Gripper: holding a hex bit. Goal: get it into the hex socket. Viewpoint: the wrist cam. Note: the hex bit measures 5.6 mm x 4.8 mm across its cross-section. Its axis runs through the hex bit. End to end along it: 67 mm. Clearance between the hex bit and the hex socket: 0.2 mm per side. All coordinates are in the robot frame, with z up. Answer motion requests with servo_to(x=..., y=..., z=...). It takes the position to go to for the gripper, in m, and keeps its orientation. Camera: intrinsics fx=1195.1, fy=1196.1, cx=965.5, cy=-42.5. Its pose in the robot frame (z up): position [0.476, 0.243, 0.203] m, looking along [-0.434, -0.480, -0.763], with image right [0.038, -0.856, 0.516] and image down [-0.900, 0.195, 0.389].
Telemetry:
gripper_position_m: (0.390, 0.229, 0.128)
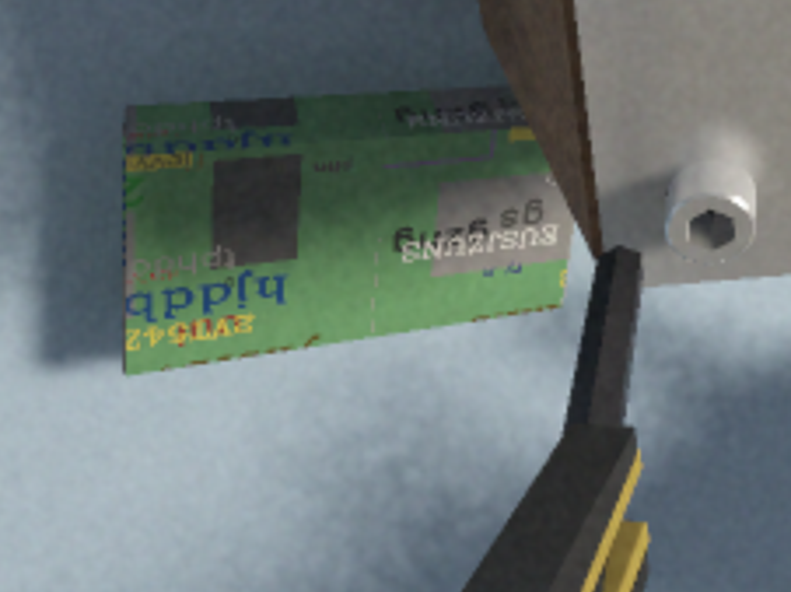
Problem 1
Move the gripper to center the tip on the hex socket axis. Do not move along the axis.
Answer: servo_to(x=0.392, y=0.220, z=0.132)
